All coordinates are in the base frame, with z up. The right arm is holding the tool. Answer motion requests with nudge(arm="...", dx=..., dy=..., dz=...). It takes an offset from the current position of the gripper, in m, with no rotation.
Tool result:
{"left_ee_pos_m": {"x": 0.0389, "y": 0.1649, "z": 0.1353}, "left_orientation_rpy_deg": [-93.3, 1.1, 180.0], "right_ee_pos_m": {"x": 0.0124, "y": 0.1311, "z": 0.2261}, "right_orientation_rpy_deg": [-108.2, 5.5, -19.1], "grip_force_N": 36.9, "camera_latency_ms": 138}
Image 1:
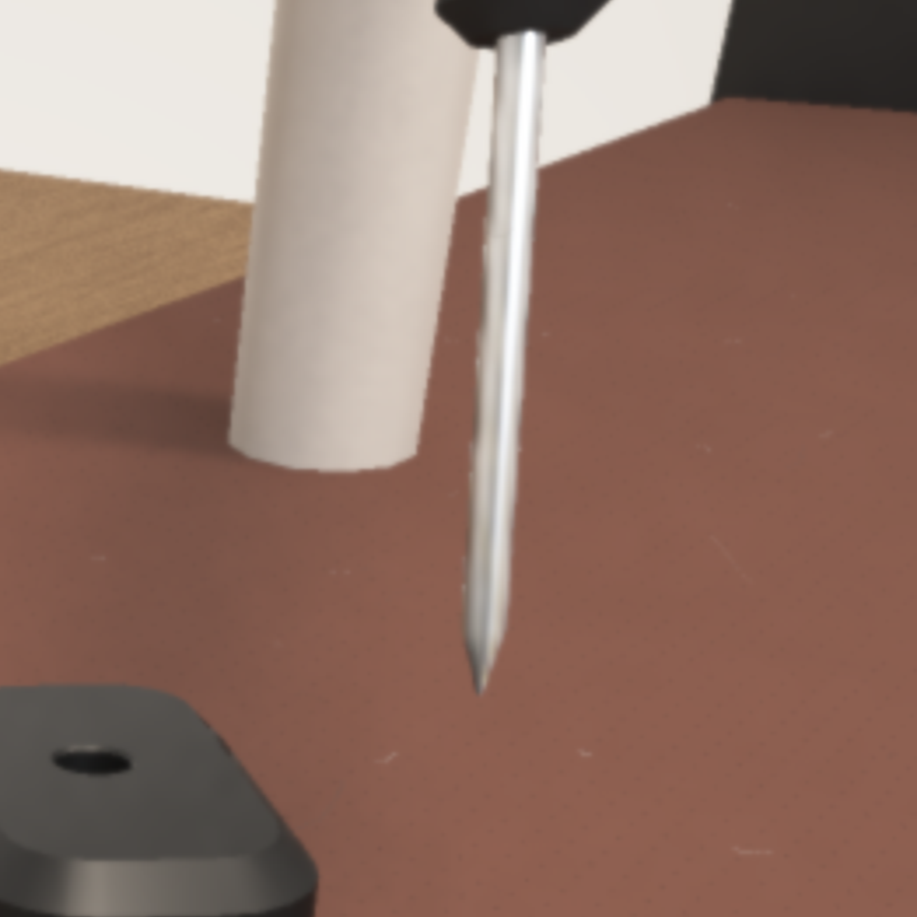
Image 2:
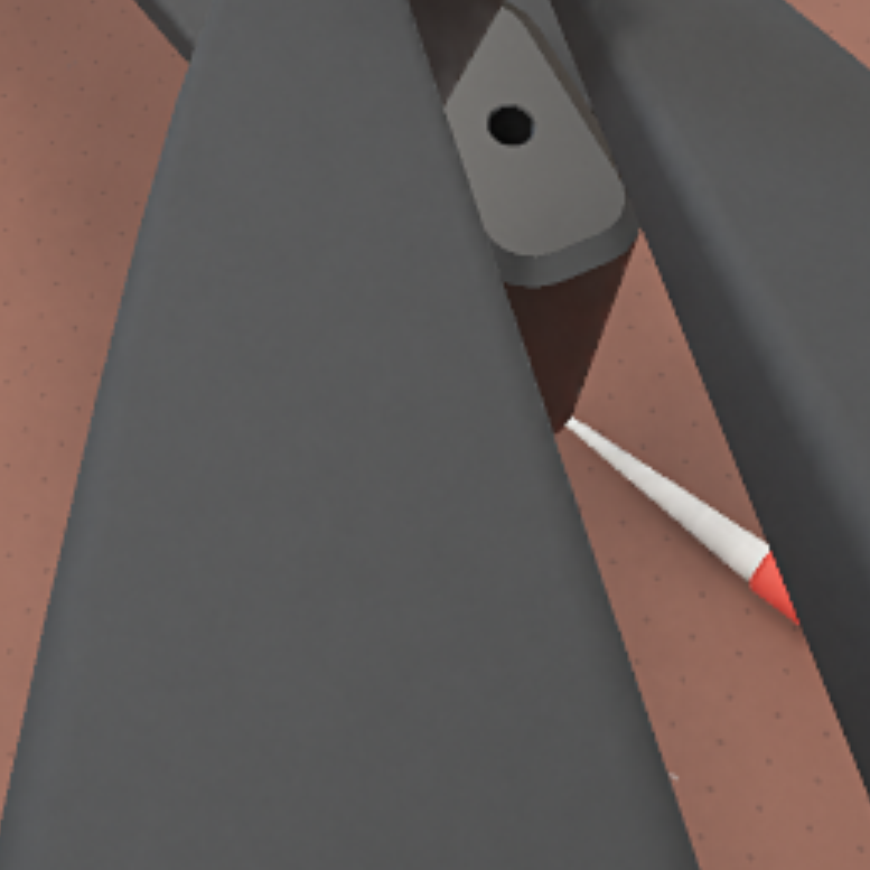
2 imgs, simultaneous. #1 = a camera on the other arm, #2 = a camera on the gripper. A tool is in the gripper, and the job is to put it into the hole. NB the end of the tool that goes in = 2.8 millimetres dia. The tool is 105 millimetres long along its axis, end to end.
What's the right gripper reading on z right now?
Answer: 0.2261 m
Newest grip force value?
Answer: 36.9 N
